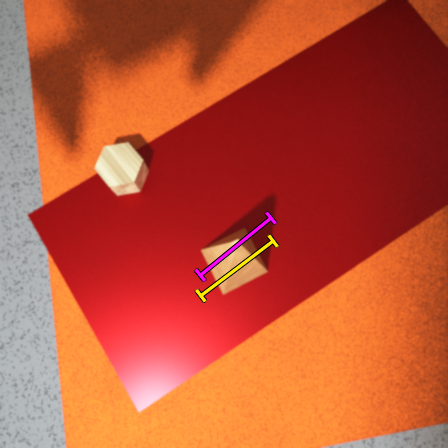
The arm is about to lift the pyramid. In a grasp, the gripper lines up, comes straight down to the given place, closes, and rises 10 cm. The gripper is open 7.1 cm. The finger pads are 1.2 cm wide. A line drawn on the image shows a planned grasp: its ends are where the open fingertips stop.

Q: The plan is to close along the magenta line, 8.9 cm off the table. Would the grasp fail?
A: No.

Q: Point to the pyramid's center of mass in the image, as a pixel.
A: (234, 256)
